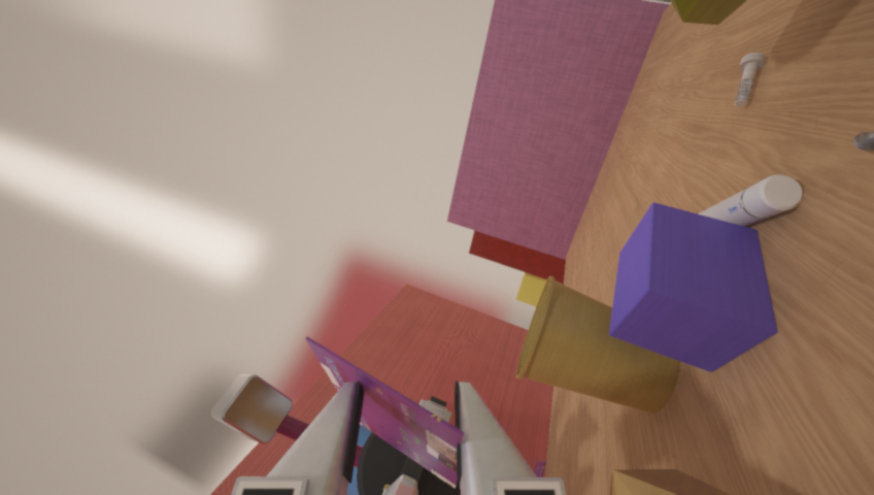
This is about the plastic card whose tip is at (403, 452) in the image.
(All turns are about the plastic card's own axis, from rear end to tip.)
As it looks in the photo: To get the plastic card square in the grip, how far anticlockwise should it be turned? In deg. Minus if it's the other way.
30.0

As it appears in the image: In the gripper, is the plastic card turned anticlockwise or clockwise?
Clockwise
